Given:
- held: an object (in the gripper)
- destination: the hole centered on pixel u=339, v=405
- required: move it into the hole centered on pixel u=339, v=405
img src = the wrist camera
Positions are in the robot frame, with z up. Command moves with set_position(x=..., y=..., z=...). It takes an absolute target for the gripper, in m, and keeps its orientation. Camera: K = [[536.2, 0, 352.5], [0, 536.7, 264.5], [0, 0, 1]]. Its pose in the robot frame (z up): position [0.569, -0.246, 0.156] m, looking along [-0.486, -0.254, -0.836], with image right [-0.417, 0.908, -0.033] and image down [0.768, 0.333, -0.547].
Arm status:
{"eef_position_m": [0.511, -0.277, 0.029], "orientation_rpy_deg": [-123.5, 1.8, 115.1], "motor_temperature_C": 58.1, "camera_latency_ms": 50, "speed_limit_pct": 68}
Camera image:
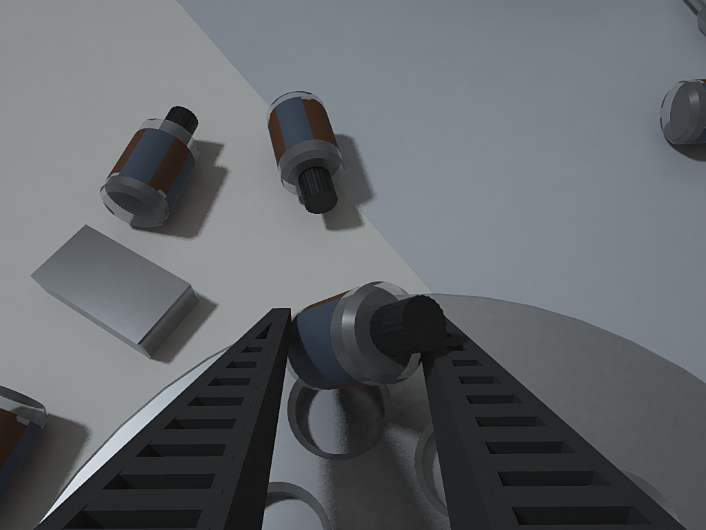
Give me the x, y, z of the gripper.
[0.511, -0.277, 0.029]
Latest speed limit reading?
68%
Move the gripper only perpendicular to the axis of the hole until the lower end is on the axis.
set_position(x=0.521, y=-0.266, z=0.029)
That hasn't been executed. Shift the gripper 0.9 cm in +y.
set_position(x=0.511, y=-0.268, z=0.029)
